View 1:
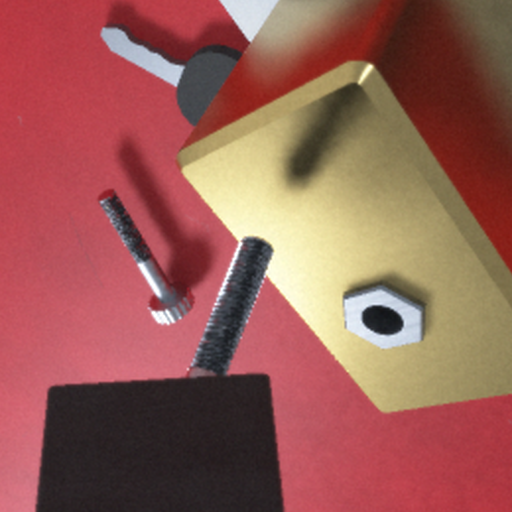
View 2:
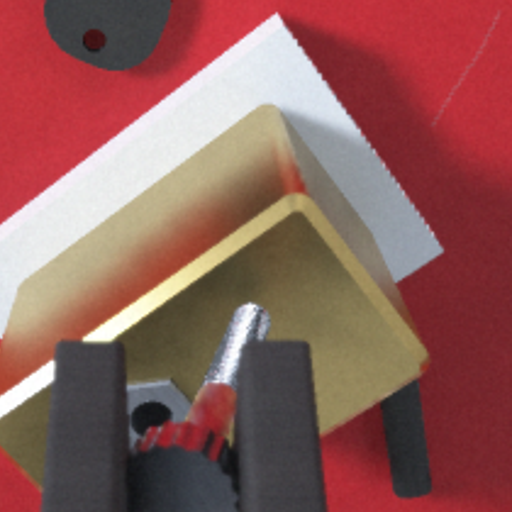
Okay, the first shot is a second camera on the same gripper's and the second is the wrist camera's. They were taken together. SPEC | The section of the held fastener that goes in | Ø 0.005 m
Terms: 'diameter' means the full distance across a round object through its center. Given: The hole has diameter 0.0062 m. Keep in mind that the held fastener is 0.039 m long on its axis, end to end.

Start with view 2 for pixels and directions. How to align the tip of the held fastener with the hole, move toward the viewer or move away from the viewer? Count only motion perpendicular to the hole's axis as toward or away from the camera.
Away
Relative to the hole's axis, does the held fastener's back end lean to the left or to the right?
Left
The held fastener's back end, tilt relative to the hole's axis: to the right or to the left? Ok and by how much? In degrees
15° left
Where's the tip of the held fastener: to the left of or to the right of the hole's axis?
Right
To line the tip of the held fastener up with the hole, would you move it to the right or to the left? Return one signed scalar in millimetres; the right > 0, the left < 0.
-14.0
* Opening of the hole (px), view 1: (382, 320)
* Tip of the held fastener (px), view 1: (257, 245)
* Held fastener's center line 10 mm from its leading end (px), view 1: (233, 307)
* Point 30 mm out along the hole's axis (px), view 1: (319, 491)
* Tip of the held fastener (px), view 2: (252, 320)
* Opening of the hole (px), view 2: (152, 420)
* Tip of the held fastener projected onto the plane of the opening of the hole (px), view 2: (250, 307)
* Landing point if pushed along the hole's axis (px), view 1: (267, 227)
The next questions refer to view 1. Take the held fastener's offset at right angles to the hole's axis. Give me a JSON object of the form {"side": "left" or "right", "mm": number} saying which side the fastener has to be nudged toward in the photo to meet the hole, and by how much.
{"side": "right", "mm": 19.9}
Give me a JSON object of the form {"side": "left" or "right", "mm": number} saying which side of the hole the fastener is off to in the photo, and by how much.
{"side": "left", "mm": 19.9}
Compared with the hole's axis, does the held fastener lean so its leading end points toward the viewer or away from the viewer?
Toward
